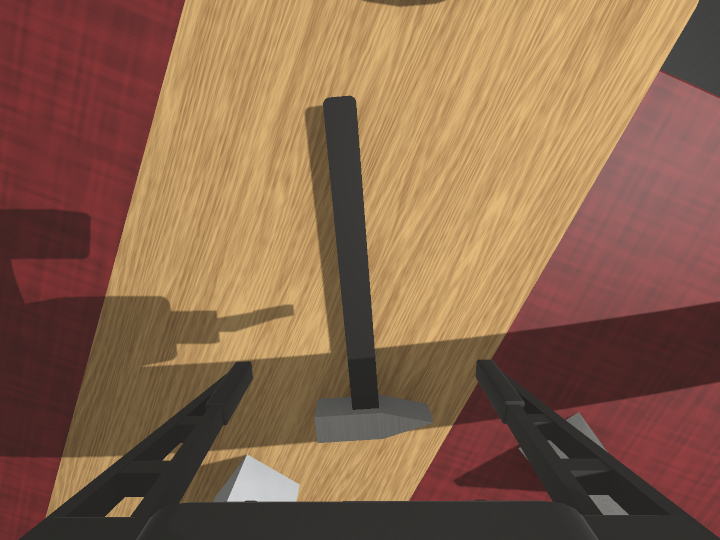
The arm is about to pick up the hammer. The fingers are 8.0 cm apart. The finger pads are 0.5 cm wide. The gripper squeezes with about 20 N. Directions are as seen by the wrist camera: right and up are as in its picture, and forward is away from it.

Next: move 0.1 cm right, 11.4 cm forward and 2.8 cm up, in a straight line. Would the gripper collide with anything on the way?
Yes

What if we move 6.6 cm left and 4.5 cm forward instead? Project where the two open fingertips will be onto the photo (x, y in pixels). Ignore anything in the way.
(147, 343) and (309, 341)

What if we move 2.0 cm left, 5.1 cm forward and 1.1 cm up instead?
(244, 318) and (401, 317)

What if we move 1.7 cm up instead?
(252, 323) and (475, 321)

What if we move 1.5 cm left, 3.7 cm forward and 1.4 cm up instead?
(245, 316) and (416, 315)

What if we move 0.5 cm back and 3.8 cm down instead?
(248, 482) and (480, 481)

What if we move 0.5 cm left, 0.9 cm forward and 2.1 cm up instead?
(248, 309) and (455, 307)

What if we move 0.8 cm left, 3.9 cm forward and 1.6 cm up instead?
(262, 311) and (431, 309)

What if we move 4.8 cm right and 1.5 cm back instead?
(389, 383) and (644, 382)
